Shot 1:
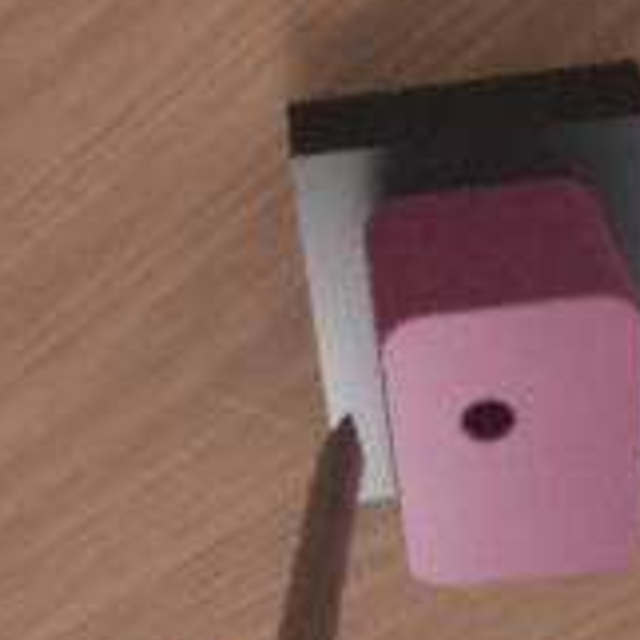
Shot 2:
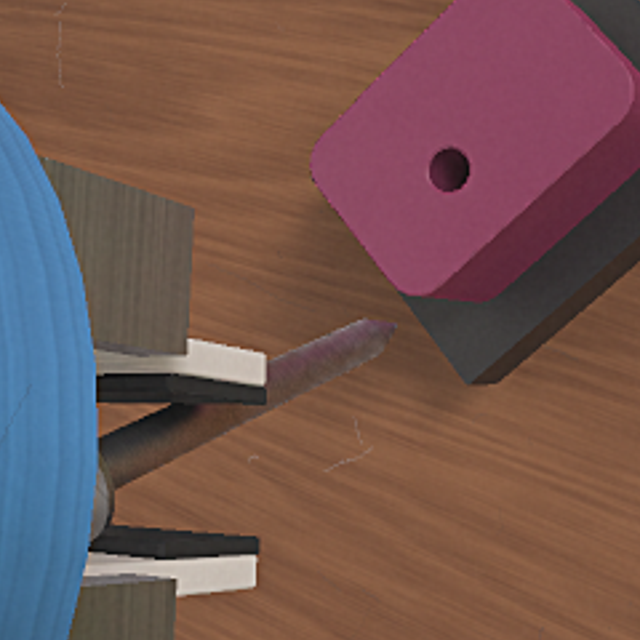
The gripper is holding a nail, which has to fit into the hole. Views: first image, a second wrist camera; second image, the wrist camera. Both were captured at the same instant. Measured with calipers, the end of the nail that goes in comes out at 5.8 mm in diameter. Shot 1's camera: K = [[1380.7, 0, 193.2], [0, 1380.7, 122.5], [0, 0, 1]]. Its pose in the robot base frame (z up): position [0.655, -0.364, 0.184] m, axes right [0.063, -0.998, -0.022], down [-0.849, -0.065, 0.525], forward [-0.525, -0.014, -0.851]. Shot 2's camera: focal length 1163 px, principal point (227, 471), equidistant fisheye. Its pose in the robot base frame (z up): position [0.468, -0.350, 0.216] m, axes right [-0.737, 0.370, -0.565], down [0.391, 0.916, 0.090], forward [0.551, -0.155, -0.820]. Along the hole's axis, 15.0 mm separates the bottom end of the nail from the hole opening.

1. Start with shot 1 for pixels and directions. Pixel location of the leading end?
(349, 415)

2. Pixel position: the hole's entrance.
(488, 421)

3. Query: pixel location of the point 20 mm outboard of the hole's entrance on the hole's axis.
(513, 534)

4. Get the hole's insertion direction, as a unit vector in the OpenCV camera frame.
[0.02, -0.52, 0.85]

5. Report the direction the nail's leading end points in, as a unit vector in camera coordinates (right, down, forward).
[0.21, -0.39, 0.90]

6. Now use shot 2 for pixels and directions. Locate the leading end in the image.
(394, 325)

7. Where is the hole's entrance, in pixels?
(447, 169)

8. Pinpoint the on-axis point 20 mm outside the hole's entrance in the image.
(393, 151)

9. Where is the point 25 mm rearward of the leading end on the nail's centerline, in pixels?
(310, 365)

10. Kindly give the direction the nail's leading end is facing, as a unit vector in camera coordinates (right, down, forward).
[0.57, -0.32, 0.76]

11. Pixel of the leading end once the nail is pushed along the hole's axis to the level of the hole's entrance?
(435, 327)

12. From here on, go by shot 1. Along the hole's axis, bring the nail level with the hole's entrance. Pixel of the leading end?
(340, 335)

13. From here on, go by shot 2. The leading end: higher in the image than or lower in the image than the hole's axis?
Lower

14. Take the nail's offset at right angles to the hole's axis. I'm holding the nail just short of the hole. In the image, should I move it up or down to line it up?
up

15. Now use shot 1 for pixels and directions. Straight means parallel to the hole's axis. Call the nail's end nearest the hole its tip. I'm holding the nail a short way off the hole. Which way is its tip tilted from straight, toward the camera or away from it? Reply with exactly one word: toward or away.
away

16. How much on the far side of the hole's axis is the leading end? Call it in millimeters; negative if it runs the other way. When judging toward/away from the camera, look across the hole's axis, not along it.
-19
